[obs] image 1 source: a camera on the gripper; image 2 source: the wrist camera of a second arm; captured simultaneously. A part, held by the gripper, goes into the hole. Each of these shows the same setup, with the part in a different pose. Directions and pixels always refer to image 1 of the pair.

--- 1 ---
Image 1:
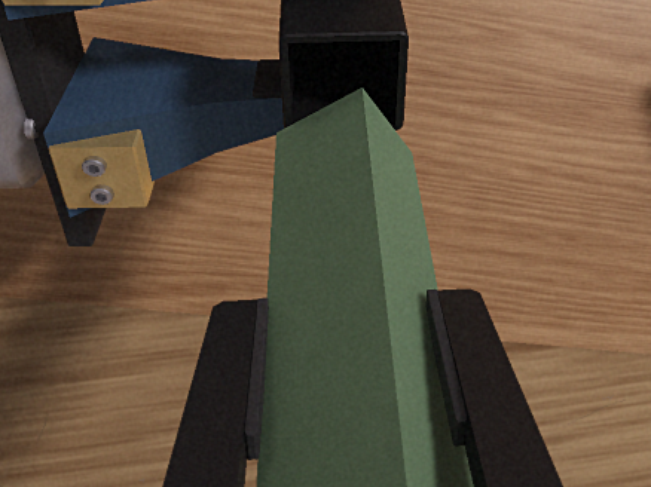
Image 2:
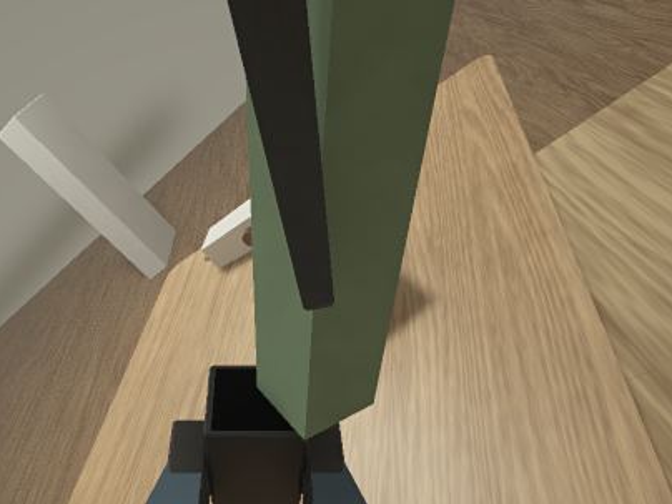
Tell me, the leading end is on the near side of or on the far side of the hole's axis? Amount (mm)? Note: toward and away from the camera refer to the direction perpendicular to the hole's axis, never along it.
Far side, 13.5 mm
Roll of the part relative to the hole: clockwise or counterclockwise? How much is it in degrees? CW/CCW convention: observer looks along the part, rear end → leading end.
Counterclockwise, 32°
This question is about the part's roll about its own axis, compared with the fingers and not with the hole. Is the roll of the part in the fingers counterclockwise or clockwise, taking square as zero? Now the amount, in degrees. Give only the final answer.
Counterclockwise, 32°

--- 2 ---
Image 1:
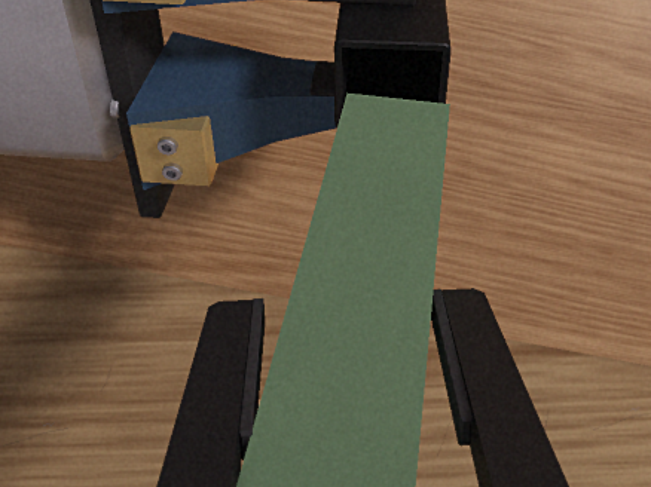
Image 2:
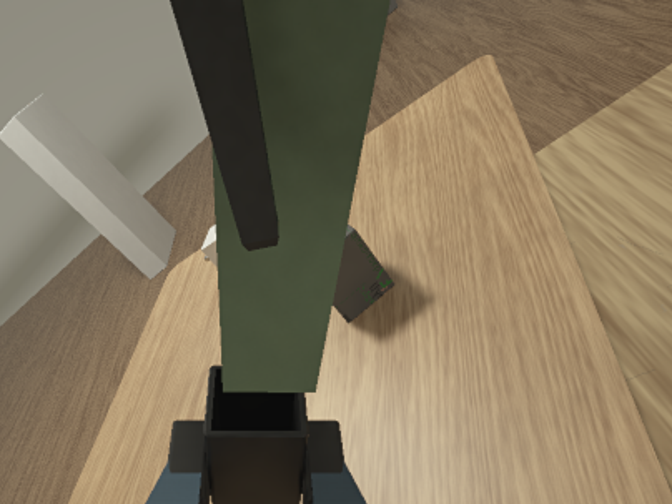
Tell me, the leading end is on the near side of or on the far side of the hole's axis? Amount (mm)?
Far side, 2.8 mm
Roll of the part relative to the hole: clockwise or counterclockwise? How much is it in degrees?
0°
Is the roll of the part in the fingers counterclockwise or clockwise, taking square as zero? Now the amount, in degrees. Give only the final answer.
0°

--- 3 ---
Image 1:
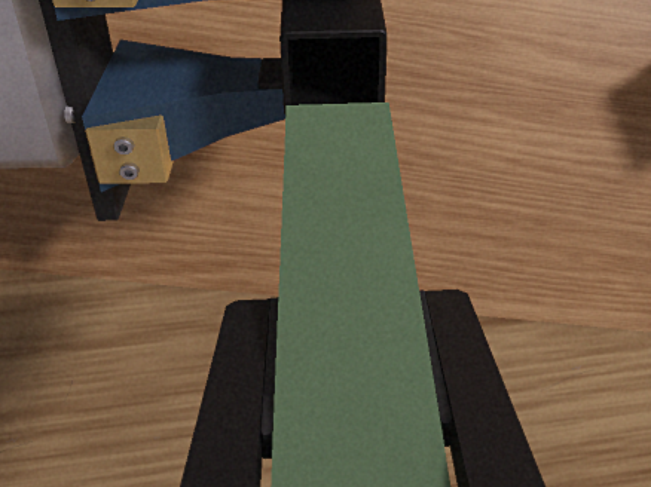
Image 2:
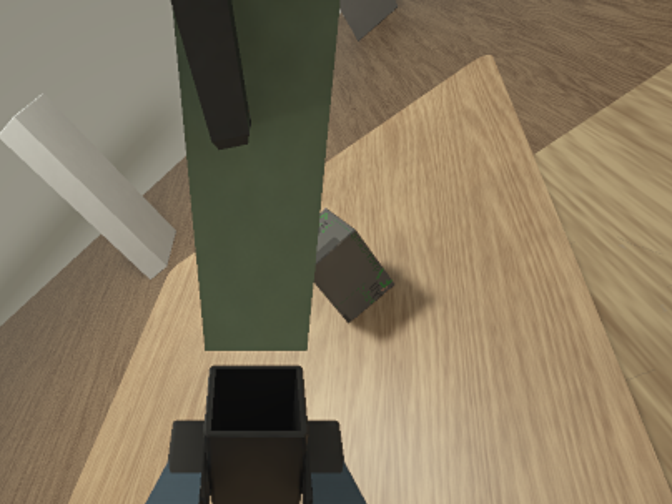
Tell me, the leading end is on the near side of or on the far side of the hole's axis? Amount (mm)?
0.0 mm
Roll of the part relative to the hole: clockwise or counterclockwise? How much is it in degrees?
0°
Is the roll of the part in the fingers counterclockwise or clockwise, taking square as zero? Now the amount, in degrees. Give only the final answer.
0°

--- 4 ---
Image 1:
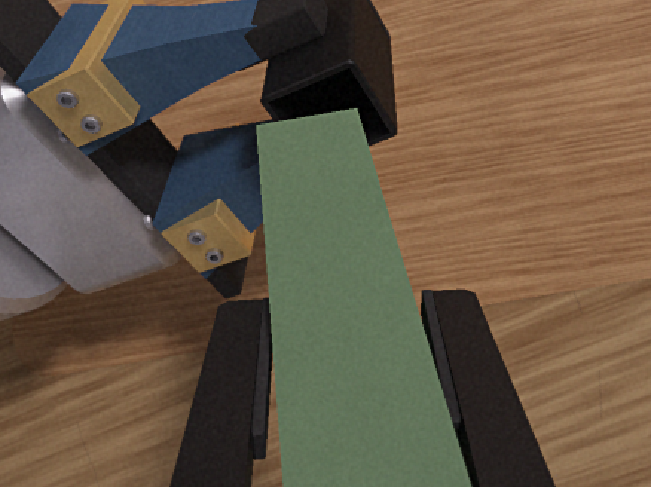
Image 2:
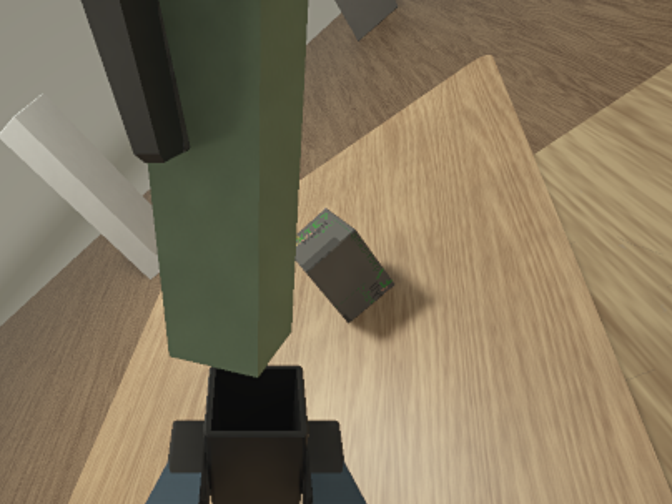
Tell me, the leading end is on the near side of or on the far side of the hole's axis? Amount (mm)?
Near side, 3.8 mm
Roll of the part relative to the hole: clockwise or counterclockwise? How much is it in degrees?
Clockwise, 23°
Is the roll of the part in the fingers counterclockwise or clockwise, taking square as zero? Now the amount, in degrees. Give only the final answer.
Counterclockwise, 5°

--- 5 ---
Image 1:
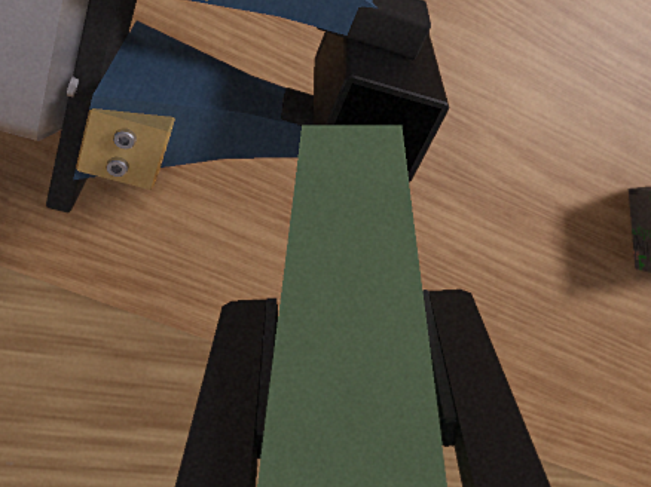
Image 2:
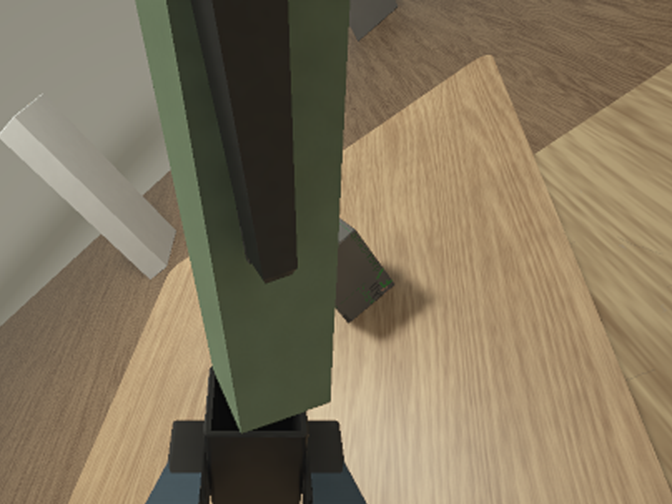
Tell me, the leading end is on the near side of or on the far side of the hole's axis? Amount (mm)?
Far side, 0.1 mm
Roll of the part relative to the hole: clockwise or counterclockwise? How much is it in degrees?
Counterclockwise, 20°
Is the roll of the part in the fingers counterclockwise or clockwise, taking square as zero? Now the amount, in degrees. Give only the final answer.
0°
